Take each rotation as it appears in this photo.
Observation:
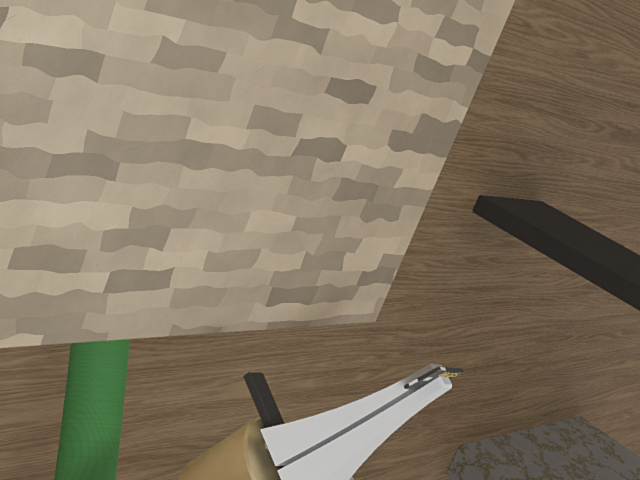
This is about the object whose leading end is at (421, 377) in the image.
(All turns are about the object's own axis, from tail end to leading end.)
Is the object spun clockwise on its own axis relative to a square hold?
Yes

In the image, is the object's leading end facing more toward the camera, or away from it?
Toward
